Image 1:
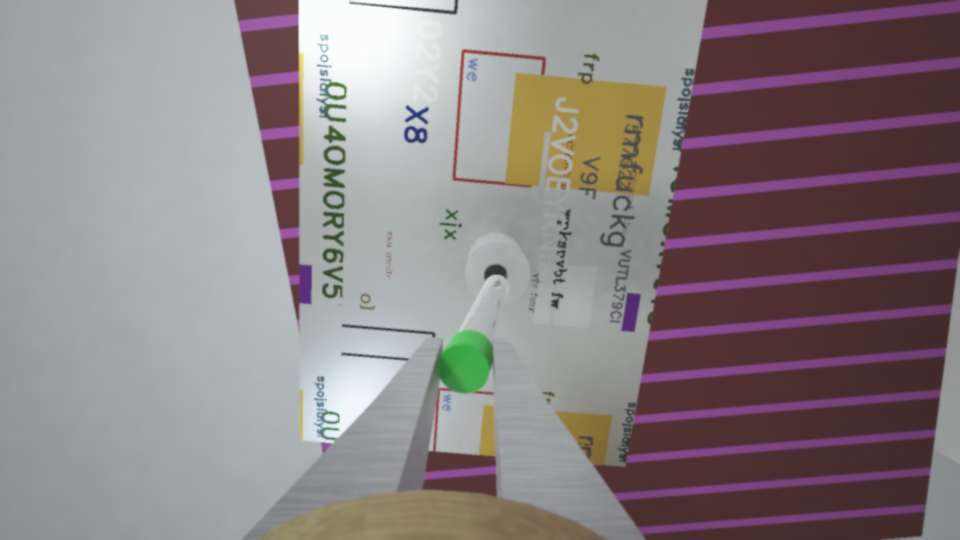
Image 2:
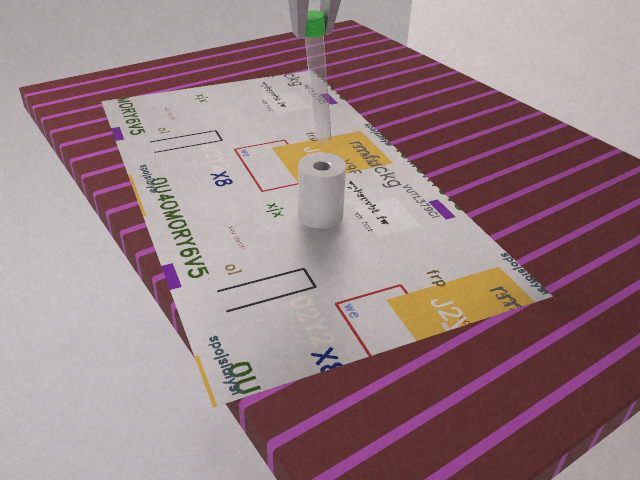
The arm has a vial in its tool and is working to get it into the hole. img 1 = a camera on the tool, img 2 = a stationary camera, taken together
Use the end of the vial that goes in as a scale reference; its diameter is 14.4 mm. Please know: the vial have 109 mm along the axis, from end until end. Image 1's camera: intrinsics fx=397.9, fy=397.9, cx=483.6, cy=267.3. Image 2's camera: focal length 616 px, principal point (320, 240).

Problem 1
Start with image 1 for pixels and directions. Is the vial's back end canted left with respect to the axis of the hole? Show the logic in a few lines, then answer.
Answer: Tip at (497, 286)
50 mm back along its center line: (486, 312)
If it were straight, that would be at (499, 311)
The difference has a component of 13.7 px left
At about 2.14 px/mm, that's 13.7 / 2.14 = 6.4 mm
Its back end leans asin(6.4 / 50) = 7° that way, so its tip points right
Final answer: yes

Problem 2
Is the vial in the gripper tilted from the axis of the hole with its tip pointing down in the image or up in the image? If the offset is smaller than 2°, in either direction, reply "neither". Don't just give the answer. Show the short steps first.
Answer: Tip at (497, 286)
50 mm back along its center line: (486, 312)
If it were straight, that would be at (499, 311)
The difference has a component of 1.5 px down in the image
At about 2.05 px/mm, that's 1.5 / 2.05 = 0.7 mm
Its back end leans asin(0.7 / 50) = 1° that way, so its tip points up in the image
Final answer: neither

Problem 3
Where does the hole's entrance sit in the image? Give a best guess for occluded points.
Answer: (495, 276)

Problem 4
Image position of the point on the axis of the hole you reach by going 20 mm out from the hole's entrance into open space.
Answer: (496, 282)

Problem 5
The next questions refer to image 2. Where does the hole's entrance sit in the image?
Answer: (322, 165)

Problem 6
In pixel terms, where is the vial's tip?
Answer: (323, 139)

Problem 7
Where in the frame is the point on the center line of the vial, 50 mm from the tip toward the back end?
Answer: (318, 86)

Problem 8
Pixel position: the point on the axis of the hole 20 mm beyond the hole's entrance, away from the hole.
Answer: (322, 145)

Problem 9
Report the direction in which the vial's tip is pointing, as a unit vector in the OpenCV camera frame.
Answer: [0.08, 0.74, 0.67]

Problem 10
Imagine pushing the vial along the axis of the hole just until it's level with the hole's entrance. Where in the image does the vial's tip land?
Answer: (322, 165)

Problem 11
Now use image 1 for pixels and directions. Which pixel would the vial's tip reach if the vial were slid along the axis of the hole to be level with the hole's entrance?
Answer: (495, 276)

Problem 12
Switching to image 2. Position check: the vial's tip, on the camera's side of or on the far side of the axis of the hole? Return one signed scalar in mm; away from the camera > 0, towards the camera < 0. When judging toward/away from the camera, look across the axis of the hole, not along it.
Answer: -0.4
